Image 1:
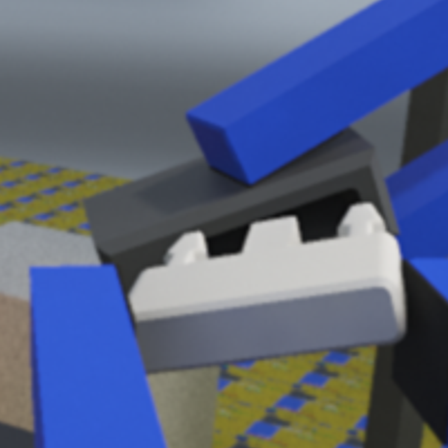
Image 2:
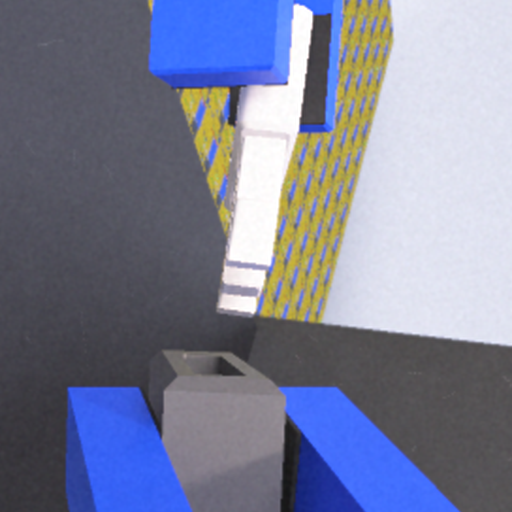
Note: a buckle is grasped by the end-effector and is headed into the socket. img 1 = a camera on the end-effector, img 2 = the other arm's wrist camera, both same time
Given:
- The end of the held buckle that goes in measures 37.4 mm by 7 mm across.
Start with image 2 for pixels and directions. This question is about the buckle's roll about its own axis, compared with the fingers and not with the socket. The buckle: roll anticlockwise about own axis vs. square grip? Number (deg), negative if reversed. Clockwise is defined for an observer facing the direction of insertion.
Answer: 14

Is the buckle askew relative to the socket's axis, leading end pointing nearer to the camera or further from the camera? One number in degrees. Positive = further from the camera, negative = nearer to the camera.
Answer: -17

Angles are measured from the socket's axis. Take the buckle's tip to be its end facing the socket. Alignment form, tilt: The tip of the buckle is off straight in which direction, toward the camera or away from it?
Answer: The tip is off straight by 17° toward the camera.

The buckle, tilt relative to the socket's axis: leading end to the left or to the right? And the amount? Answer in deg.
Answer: 5° left

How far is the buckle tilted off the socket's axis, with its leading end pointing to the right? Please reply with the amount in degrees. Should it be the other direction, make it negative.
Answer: -5

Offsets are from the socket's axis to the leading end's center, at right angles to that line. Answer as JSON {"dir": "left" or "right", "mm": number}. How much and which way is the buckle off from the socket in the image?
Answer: {"dir": "right", "mm": 4.9}

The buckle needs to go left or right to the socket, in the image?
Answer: Left

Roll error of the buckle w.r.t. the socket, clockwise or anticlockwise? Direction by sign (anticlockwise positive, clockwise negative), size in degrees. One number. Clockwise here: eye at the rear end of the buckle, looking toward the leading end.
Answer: -5

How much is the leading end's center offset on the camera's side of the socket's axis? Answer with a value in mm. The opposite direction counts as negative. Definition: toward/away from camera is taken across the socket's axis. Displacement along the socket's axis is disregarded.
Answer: 0.4
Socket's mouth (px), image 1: (264, 239)
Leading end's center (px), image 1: (278, 237)
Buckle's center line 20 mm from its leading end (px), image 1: (267, 274)
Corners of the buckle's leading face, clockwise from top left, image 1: (181, 235), (371, 202), (379, 240), (190, 270)
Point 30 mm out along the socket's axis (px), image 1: (304, 298)
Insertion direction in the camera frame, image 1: [-0.01, -0.29, 0.96]
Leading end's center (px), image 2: (240, 291)
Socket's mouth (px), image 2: (209, 364)
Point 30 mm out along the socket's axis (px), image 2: (217, 195)
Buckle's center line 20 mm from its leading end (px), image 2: (255, 185)
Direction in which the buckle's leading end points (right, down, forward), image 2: [-0.18, 0.96, -0.20]
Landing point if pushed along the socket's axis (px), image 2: (237, 365)
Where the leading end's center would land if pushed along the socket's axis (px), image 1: (261, 214)
